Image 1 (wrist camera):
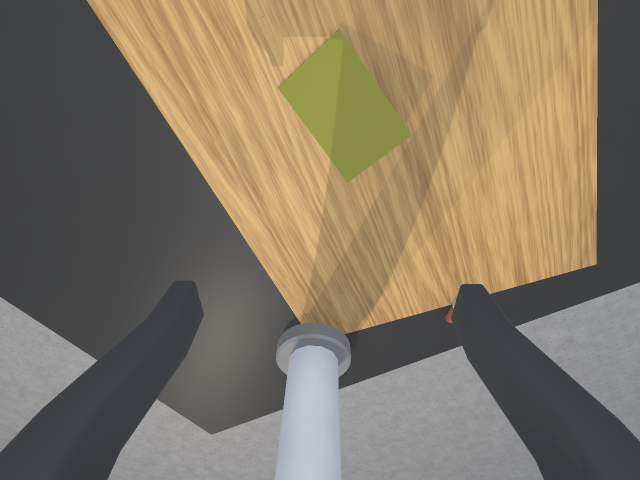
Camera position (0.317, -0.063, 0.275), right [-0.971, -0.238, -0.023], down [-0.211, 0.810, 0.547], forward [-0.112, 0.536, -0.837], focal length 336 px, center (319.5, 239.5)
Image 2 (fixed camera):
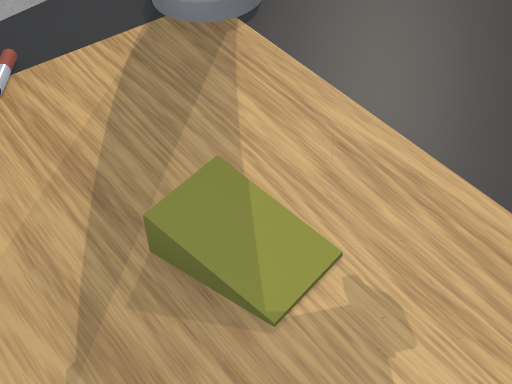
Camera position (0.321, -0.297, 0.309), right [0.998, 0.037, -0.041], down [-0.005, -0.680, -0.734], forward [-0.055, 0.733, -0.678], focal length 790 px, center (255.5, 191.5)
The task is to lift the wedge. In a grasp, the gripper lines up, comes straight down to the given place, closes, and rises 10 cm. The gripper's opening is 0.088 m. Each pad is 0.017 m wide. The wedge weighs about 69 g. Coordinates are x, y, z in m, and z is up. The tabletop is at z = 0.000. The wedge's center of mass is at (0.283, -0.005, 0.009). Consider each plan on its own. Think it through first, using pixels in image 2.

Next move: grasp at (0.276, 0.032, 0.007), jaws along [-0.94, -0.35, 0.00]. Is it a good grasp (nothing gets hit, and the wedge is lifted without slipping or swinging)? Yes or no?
Open fingertips: (144, 207) and (293, 170)
Their height above the table: 0.007 m
Way in: clear.
The fingers overlap it by 0.020 m from their tips.
They meet a corner or a slope.
That's too steep for friction to hold.
Answer: No

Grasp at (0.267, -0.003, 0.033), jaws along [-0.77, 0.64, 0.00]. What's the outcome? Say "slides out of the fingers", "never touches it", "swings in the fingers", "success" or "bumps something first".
Open fingertips: (137, 162) and (258, 237)
Their height above the table: 0.033 m
Way in: clear.
Between the pads: nothing. They close 0.006 m short of it.
Answer: never touches it
